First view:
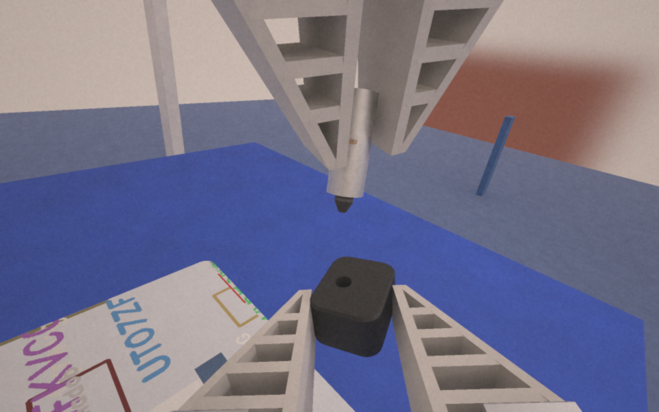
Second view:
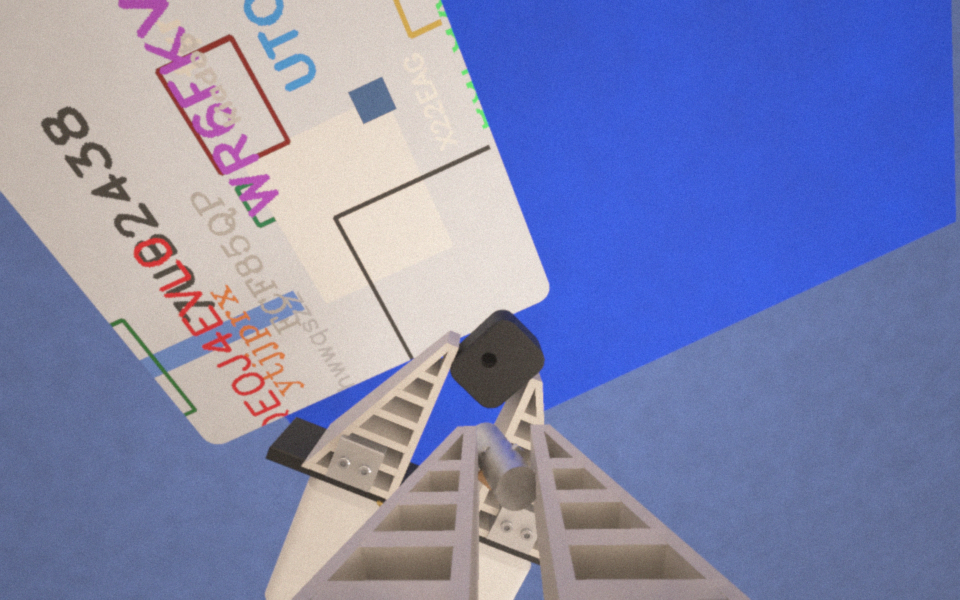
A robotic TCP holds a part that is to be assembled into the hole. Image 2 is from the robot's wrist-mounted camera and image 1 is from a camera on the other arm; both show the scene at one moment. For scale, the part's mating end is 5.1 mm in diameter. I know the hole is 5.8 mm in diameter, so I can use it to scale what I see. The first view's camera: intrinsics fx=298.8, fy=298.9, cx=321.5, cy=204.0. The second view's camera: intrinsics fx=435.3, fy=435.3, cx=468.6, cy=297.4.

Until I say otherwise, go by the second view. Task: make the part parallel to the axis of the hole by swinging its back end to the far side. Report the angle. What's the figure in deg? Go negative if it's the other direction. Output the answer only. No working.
8
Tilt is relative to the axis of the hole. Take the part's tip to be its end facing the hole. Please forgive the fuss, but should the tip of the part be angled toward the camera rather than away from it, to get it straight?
Yes
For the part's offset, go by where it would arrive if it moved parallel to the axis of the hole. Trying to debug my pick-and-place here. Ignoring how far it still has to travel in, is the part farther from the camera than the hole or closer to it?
Farther
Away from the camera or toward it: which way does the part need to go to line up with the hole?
toward
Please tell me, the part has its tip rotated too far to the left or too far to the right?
Too far to the left.
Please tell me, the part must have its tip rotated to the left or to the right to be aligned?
To the right.
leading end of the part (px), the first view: (342, 211)
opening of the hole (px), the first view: (343, 281)
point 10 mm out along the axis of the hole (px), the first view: (341, 258)
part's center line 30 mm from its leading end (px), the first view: (358, 96)
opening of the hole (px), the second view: (488, 360)
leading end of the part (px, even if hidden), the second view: (479, 433)
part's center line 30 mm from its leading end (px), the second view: (516, 486)
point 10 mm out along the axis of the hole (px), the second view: (488, 371)
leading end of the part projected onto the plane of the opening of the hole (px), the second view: (481, 385)
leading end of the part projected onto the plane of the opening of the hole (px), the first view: (349, 301)
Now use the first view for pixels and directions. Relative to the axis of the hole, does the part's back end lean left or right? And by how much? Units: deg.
right, 12°
